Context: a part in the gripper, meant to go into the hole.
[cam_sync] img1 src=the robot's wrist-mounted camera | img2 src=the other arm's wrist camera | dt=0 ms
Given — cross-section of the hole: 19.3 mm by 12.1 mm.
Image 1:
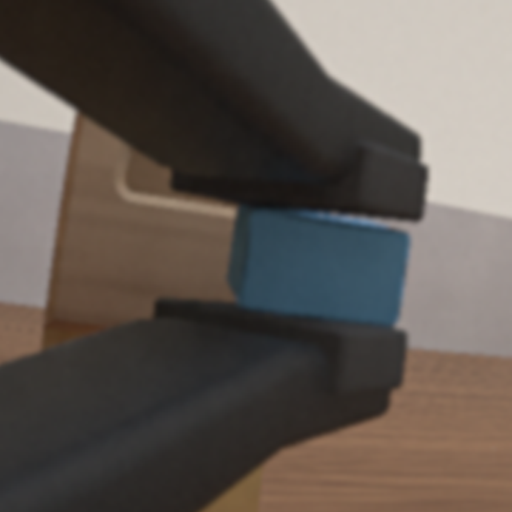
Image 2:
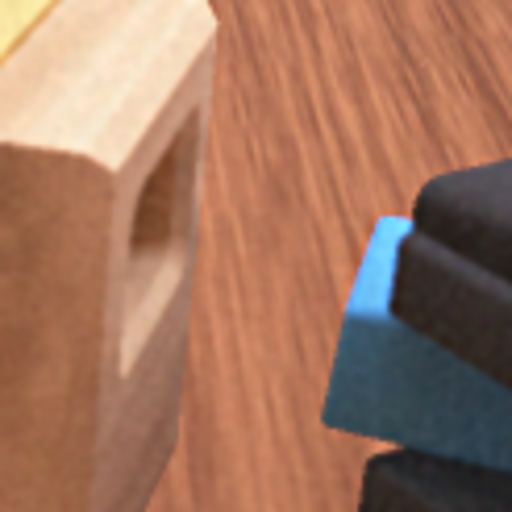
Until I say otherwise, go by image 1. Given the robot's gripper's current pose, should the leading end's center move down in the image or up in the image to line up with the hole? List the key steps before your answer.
Leading end at [299, 253], hole at [195, 158]
Gap along the axis ≈ 12.3 mm
Pushed straight in, it lands at [286, 252]
Its miss has a component of 93.7 px down in the image
Scale that way ≈ 7.08 px/mm
Offset = 93.7 / 7.08 = 13.2 mm
Answer: Up
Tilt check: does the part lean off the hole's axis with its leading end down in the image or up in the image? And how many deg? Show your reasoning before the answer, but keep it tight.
Leading end at [299, 253]
20 mm back along its center line: [325, 269]
If it were straight, that would be at [326, 255]
The difference has a component of 14.2 px down in the image
At about 9.2 px/mm, that's 14.2 / 9.2 = 1.5 mm
Its tail end leans asin(1.5 / 20) = 4° that way, so its leading end points up in the image
Answer: Up, 4°
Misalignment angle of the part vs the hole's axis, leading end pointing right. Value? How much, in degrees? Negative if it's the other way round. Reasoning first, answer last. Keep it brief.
Leading end at [299, 253]
20 mm back along its center line: [325, 269]
If it were straight, that would be at [326, 255]
The difference has a component of 1.3 px left
At about 9.03 px/mm, that's 1.3 / 9.03 = 0.1 mm
Its tail end leans asin(0.1 / 20) = 0° that way
Answer: 0
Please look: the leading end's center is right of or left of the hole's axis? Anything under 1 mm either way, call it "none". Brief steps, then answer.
Leading end at [299, 253], hole at [195, 158]
Gap along the axis ≈ 12.3 mm
Pushed straight in, it lands at [286, 252]
Its miss has a component of 91.4 px right
Scale that way ≈ 6.99 px/mm
Offset = 91.4 / 6.99 = 13.1 mm
Answer: Right
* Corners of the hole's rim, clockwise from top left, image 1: [136, 105], [269, 127], [256, 211], [122, 191]
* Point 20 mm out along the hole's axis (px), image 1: [202, 143]
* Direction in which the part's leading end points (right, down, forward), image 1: [-0.31, -0.09, 0.95]
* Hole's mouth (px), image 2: [161, 236]
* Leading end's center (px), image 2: [350, 317]
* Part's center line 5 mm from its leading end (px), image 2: [415, 332]
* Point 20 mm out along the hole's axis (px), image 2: [450, 280]
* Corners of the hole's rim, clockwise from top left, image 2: [198, 112], [184, 259], [122, 368], [135, 209]
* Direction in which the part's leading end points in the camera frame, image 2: [-0.91, -0.24, 0.33]
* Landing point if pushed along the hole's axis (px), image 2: [193, 291]
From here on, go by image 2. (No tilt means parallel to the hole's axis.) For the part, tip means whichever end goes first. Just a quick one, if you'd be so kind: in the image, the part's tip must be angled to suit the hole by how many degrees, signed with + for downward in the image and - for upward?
+4°
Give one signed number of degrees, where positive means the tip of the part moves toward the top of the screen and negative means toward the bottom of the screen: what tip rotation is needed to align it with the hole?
-4
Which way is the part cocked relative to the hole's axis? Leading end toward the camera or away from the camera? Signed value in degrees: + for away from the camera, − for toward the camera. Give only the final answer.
-2
